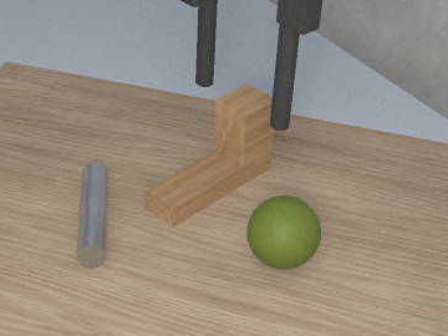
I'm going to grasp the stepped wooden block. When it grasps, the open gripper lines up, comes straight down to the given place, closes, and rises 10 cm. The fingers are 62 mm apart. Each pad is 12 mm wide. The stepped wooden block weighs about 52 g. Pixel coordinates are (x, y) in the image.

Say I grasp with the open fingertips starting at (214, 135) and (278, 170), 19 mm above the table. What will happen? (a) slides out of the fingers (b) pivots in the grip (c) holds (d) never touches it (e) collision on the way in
c
